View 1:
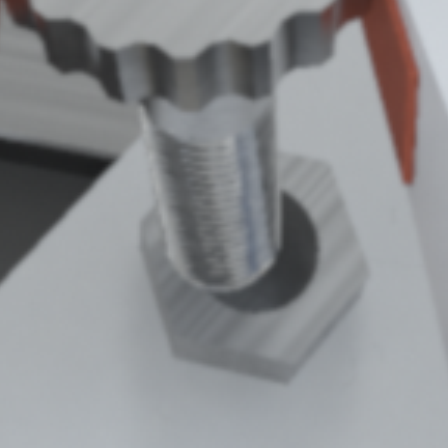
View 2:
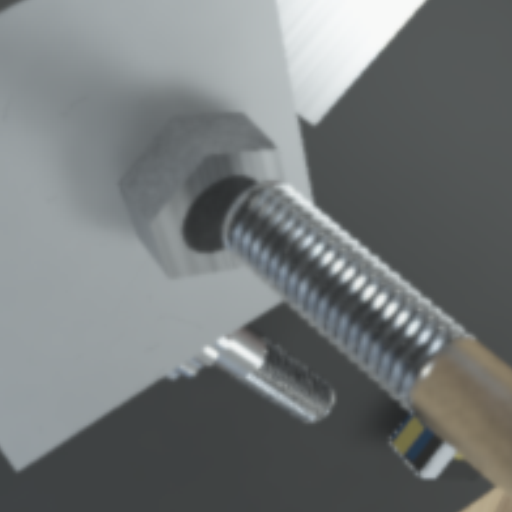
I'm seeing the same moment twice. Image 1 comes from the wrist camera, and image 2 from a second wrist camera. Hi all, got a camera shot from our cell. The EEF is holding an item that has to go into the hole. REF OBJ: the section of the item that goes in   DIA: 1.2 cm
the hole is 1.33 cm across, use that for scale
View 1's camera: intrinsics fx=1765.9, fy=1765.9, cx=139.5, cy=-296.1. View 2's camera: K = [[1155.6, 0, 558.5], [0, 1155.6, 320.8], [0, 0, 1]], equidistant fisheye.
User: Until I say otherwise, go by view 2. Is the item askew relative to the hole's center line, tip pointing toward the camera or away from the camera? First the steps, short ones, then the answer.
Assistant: If it were straight, the item would be seen about 51° from end-on
It's seen about 54° from end-on
Its tail end leans 54 - 51 = 3° away from the camera, so its tip points toward the camera
So: Toward

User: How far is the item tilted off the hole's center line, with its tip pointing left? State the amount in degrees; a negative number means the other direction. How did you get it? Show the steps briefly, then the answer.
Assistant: Tip at (255, 215)
30 mm back along its center line: (406, 344)
If it were straight, that would be at (385, 359)
The difference has a component of 25.8 px right
At about 8.22 px/mm, that's 25.8 / 8.22 = 3.1 mm
Its tail end leans asin(3.1 / 30) = 6° that way, so its tip points left
So: 6

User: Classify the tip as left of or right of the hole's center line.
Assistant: Right

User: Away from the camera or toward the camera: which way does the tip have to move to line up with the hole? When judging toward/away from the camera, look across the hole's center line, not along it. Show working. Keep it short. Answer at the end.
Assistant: View 2: tip at (255, 215), hole at (223, 215)
View 1: tip at (221, 234), hole at (254, 246)
Let g be the gap along the axis, d the offset away from view 2's camera, and s the offset to the right in view 2
s ≈ 3.2 mm
In view 2 it looks 2.9 mm out along the axis: 0.77 g + 0.64 d - 0.01 s = 2.9
In view 1 it looks 0.4 mm out along the axis: 0.27 g + 0.94 d + 0.19 s = 0.4
Solving: g = 5.2 mm, d = -1.7 mm
So: Away
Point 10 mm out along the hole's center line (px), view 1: (260, 218)
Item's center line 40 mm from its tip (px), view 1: (202, 57)
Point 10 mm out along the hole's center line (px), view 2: (260, 258)
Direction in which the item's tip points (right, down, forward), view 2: [-0.74, -0.57, 0.37]
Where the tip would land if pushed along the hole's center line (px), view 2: (235, 193)
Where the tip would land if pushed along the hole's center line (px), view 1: (218, 249)
